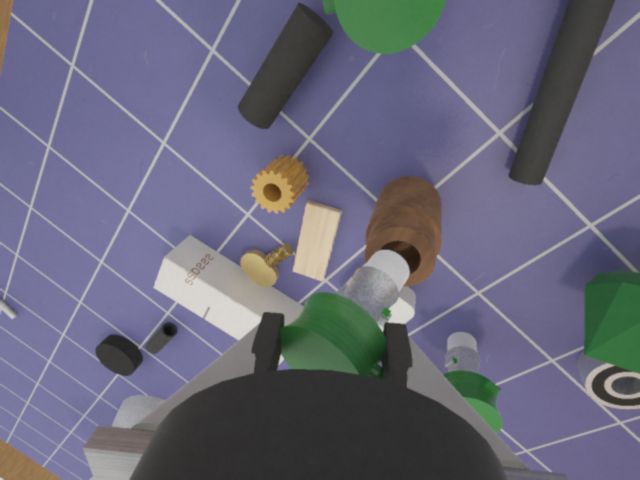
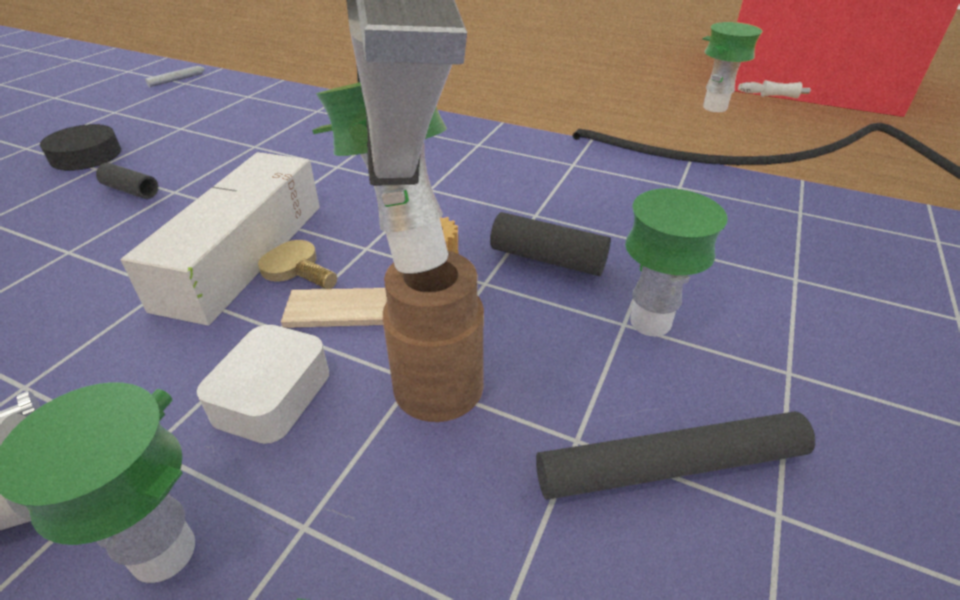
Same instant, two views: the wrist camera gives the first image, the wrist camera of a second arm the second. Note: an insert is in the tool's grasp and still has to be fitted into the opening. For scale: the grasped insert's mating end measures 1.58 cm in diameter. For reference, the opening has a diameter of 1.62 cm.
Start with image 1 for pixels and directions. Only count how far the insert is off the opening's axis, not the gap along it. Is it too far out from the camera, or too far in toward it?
Too far out from the camera, 2.0 mm.

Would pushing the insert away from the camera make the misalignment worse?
Yes

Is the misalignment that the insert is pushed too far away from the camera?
Yes

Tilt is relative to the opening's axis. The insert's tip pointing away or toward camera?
toward

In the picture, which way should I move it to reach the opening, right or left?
right

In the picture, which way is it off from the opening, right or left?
left

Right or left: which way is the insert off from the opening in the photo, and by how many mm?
Left, 2.6 mm

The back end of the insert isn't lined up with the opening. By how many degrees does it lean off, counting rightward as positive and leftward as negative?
-17°

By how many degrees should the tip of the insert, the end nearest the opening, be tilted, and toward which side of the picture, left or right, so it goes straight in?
17° to the left
